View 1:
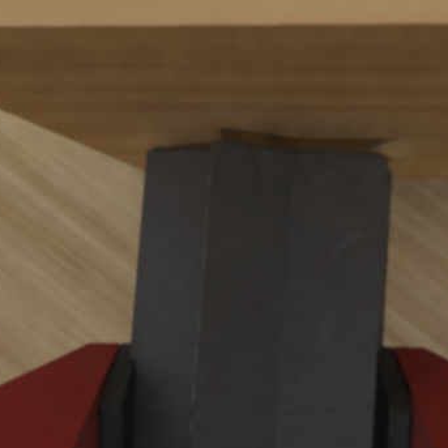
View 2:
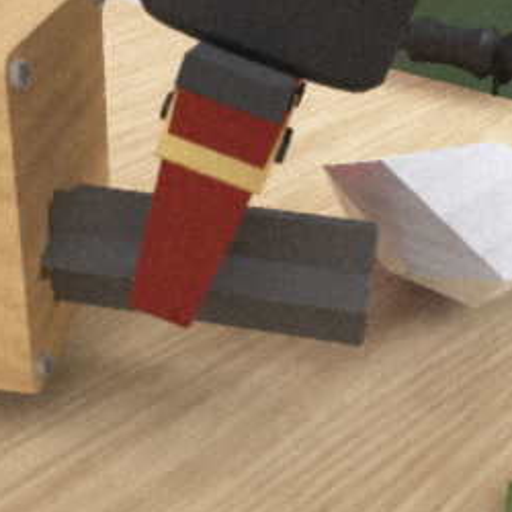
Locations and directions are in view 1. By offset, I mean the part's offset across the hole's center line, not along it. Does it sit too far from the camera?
No.
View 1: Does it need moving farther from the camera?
Yes.
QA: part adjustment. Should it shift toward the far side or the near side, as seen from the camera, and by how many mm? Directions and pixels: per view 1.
Far side, 2.8 mm
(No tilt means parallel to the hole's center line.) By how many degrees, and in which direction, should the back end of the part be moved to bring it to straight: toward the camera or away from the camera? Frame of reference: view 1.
3°, toward the camera
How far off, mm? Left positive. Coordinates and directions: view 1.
1.2 mm
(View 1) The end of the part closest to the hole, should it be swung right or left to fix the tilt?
It should be swung left.
